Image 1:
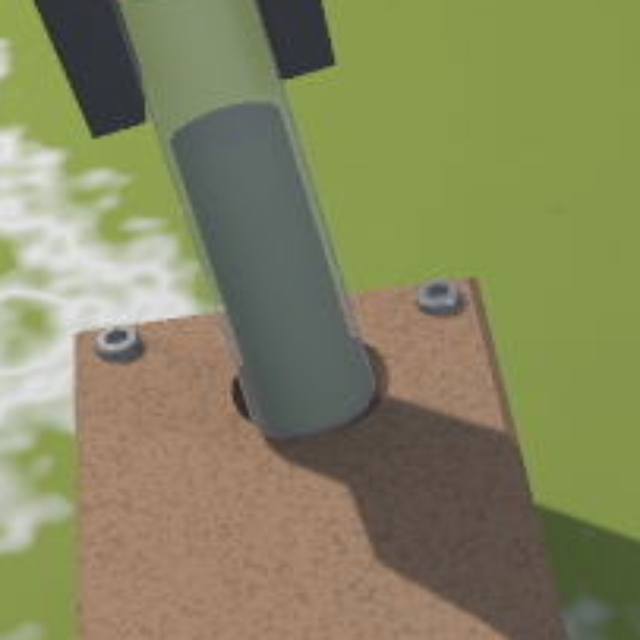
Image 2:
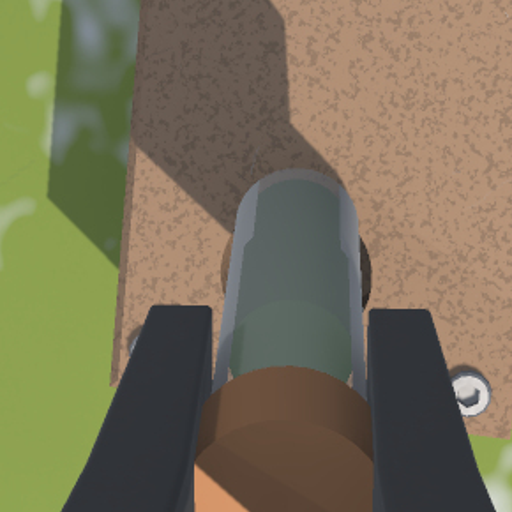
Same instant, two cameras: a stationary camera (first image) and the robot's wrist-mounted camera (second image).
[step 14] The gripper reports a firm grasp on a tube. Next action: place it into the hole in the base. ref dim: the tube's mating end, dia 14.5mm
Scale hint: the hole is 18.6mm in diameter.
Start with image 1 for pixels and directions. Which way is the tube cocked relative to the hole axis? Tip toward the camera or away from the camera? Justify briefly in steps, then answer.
If it were straight, the tube would be seen about 49° from end-on
It's seen about 62° from end-on
Its rear end leans 62 - 49 = 13° away from the camera, so its tip points toward the camera
Answer: toward
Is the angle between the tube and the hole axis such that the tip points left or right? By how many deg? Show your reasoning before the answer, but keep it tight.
Tip at [316, 407]
30 mm back along its center line: [240, 174]
If it were straight, that would be at [288, 193]
The difference has a component of 44.8 px left
At about 9.34 px/mm, that's 44.8 / 9.34 = 4.8 mm
Its rear end leans asin(4.8 / 30) = 9° that way, so its tip points right
Answer: 9° right
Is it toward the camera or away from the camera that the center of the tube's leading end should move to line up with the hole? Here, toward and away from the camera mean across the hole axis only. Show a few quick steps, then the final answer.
Image 1: tip at [316, 407], hole at [310, 382]
Image 2: tip at [297, 222], hole at [295, 275]
Let g be the gap along the axis, d the offset away from image 1's camera, and s the offset to the right in image 1
s ≈ 0.2 mm
In image 1 it looks -2.9 mm out along the axis: 0.77 g + 0.64 d = -2.9
In image 2 it looks -4.8 mm out along the axis: 0.24 g + 0.79 d + 0.56 s = -4.8
Solving: g = 1.9 mm, d = -6.8 mm
Answer: away
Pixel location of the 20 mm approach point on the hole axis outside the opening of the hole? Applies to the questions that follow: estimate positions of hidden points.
[292, 246]
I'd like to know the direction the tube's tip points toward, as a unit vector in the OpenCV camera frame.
[0.25, 0.89, 0.37]
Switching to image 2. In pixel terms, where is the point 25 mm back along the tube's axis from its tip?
[293, 311]
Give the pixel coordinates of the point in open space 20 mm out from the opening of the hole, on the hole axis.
[266, 308]
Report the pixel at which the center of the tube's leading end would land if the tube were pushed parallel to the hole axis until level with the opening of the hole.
[299, 220]
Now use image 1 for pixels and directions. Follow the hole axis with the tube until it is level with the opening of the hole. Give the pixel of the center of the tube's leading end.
[317, 420]
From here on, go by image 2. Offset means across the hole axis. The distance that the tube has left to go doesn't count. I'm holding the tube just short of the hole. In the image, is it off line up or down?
up
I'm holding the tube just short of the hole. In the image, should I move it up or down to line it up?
down
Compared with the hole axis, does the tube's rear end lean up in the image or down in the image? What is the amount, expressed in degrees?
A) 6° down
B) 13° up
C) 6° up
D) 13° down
D
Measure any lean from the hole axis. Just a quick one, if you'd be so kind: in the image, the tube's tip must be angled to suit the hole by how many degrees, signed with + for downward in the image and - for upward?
+13°
